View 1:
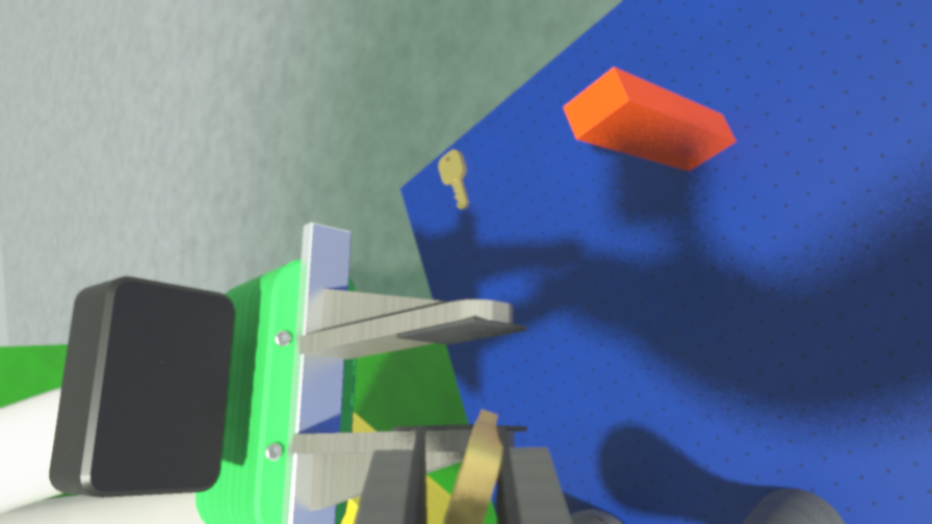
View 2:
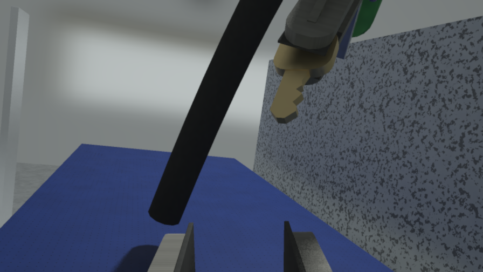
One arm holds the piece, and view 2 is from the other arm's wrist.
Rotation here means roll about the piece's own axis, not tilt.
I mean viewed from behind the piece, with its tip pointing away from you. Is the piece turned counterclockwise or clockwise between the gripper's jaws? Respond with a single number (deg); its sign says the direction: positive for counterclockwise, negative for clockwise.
-18
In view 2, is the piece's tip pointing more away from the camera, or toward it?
Toward
